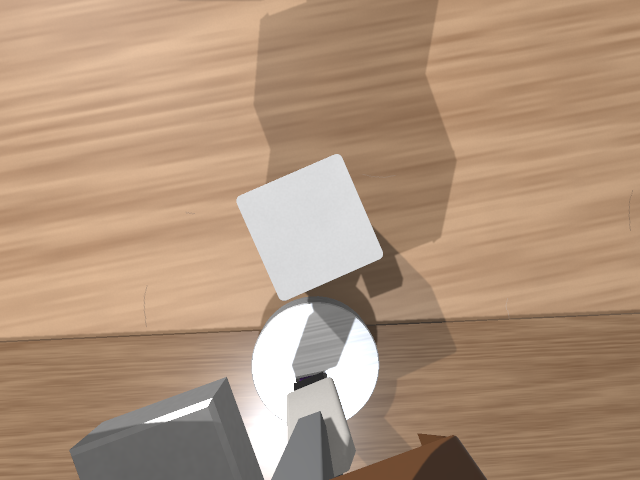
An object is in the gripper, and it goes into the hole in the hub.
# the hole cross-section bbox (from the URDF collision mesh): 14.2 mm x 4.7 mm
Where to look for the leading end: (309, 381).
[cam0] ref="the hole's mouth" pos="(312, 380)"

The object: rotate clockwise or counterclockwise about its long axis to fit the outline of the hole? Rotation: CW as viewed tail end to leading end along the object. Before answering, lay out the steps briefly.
Across its leading end, its midline runs from (295, 387) to (324, 375)
Matched to the hole, that would run from (294, 385) to (324, 377)
So it's rolled about 9° counterclockwise
Answer: Clockwise
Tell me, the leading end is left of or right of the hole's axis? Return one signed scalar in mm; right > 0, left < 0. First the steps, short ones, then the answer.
Leading end at (309, 381), hole at (312, 380)
Gap along the axis ≈ 2.2 mm
Pushed straight in, it lands at (309, 379)
Its miss has a component of 2.3 px left
Scale that way ≈ 2.21 px/mm
Offset = 2.3 / 2.21 = 1.0 mm
Answer: -1.0
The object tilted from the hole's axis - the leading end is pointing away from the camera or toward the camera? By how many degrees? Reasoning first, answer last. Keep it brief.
If it were straight, the object would be seen about 25° from end-on
It's seen about 29° from end-on
Its tail end leans 29 - 25 = 4° away from the camera, so its leading end points toward the camera
Answer: 4° toward
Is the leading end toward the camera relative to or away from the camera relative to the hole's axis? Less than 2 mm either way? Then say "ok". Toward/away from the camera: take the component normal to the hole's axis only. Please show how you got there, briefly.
Leading end at (309, 381), hole at (312, 380)
Gap along the axis ≈ 2.2 mm
Pushed straight in, it lands at (309, 379)
Its miss has a component of 1.1 px toward the camera
Scale that way ≈ 2.18 px/mm
Offset = 1.1 / 2.18 = 0.5 mm
Answer: ok
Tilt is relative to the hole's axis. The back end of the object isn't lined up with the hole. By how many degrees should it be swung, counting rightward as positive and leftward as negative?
-5°
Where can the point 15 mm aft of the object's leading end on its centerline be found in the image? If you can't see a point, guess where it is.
(313, 401)
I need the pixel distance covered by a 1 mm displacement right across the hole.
2.2
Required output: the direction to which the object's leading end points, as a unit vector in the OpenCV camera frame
[-0.12, -0.09, 0.99]
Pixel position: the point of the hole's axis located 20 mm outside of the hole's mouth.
(312, 403)
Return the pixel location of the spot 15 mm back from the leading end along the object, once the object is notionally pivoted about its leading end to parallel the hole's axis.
(309, 398)
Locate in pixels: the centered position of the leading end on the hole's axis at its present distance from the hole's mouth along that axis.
(312, 382)
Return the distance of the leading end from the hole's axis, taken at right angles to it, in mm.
1.1
